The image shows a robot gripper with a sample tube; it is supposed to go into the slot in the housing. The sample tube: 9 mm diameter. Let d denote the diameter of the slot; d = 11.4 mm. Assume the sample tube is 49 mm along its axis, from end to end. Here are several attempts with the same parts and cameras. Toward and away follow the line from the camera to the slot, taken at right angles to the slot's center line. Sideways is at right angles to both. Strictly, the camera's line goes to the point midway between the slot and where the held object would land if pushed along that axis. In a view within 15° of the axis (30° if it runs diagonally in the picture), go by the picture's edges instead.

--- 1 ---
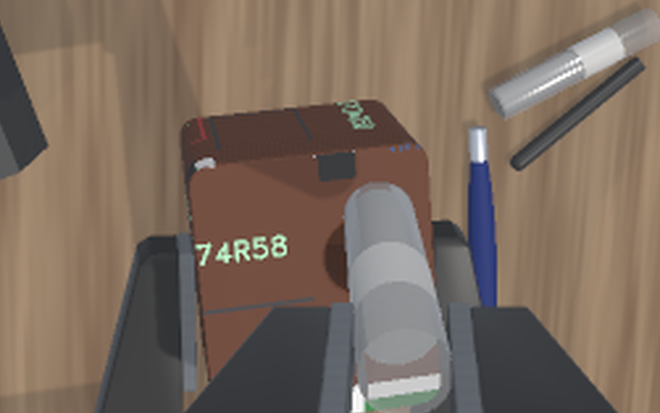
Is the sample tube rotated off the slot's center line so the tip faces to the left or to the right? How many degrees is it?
Right, 7°

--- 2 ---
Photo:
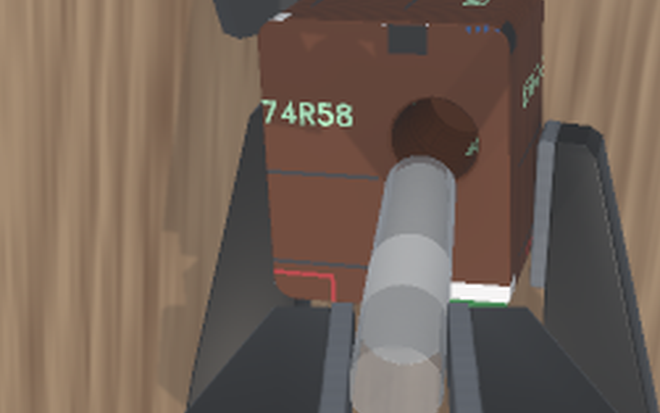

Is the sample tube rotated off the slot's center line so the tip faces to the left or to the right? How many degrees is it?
Left, 11°

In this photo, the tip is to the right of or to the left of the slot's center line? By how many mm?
Left, 1 mm

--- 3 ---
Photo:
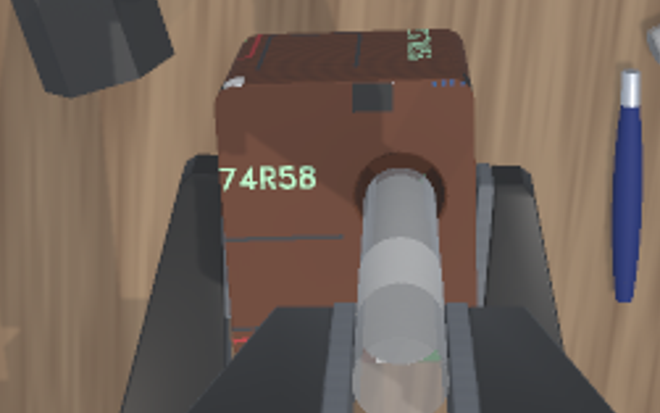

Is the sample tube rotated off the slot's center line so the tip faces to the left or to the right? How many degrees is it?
0°

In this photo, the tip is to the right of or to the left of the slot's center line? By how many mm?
0 mm

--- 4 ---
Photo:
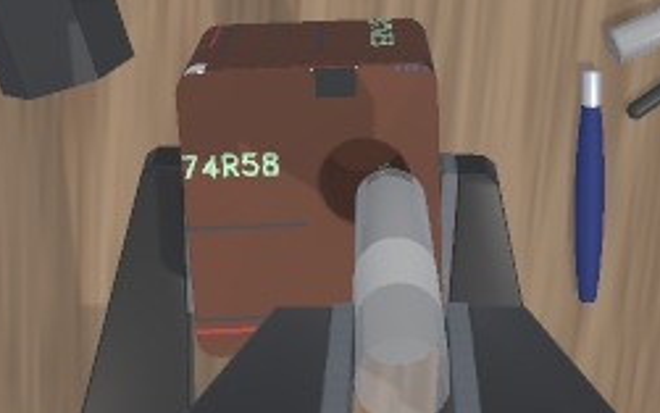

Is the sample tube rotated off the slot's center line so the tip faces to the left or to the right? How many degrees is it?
0°

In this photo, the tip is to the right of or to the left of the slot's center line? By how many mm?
Right, 3 mm

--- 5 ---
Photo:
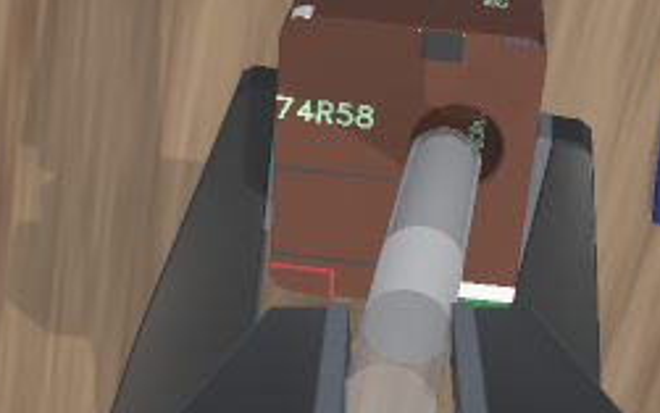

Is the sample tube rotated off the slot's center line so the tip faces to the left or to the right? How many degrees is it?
Right, 3°

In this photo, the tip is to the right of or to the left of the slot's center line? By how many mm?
Left, 1 mm

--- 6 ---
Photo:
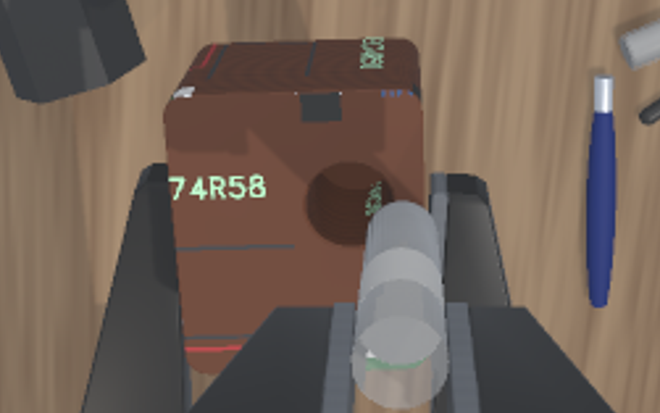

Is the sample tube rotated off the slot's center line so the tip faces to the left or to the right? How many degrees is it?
Right, 1°

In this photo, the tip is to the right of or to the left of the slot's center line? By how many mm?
Right, 7 mm

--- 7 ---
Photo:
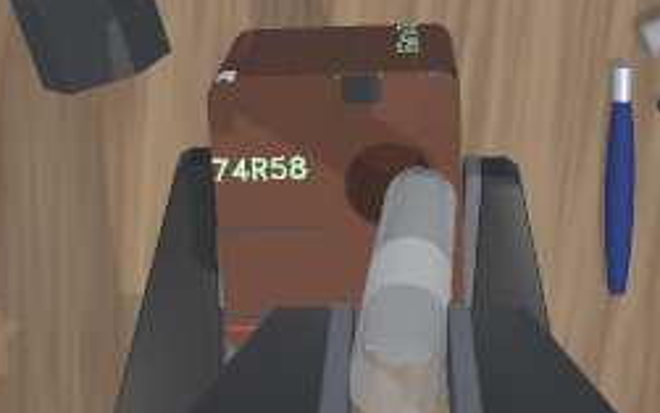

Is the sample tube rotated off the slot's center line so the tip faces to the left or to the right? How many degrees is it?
Right, 4°

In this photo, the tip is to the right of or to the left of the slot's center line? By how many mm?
Right, 4 mm

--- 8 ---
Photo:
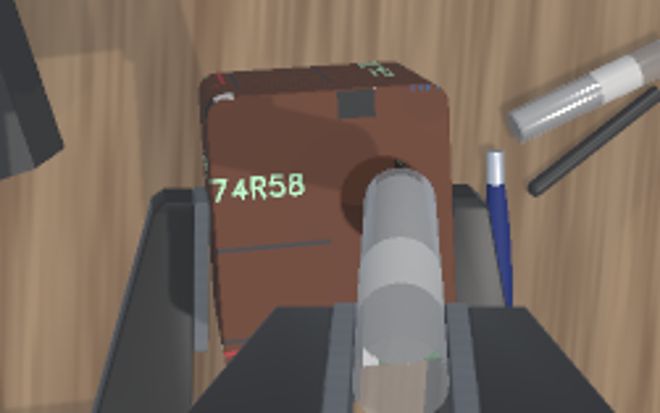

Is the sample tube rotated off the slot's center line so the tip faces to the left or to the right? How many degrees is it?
Right, 11°

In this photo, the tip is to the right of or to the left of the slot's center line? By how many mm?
0 mm
